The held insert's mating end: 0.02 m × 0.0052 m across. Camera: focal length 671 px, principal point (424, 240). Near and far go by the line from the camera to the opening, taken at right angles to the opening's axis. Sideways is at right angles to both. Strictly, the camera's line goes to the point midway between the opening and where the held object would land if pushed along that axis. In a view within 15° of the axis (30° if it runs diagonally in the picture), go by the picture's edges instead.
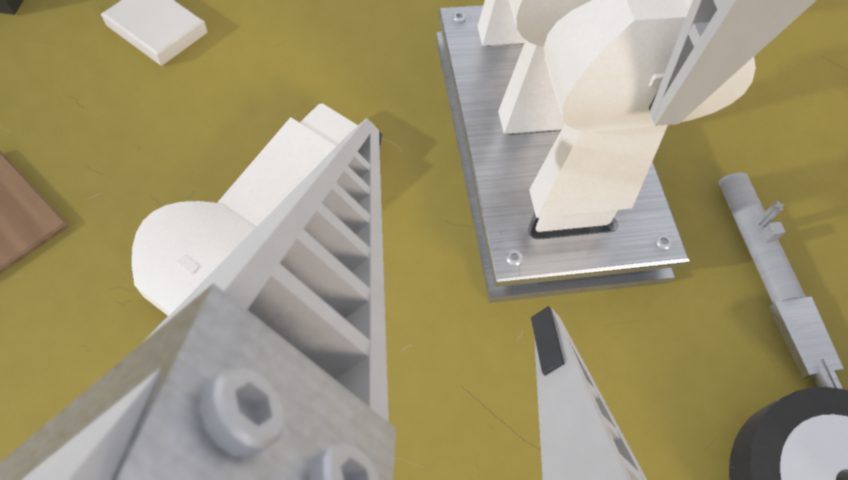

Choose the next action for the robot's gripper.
It's lined up and straight, so guide it straight in.
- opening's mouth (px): (571, 220)
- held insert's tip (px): (570, 219)
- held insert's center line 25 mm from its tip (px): (597, 164)
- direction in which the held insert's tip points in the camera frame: [-0.05, 0.48, 0.88]
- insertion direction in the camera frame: [-0.05, 0.48, 0.88]

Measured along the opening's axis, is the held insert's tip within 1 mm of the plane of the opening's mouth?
yes
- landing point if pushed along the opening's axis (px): (570, 220)
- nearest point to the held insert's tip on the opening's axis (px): (571, 219)
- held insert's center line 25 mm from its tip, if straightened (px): (597, 164)
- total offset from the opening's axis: 0.3 mm
